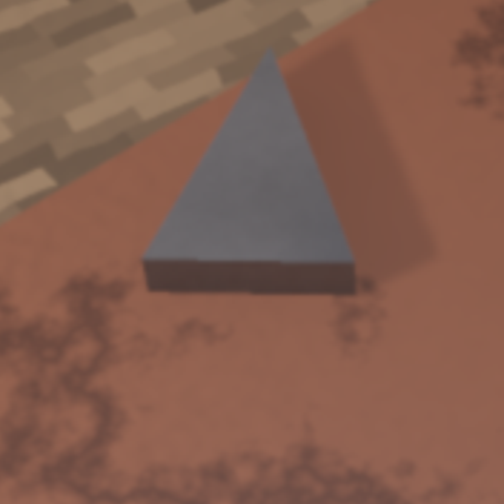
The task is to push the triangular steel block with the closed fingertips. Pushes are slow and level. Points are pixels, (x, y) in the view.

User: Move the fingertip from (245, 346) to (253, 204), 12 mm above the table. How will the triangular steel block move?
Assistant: It slides along with almost no turn.
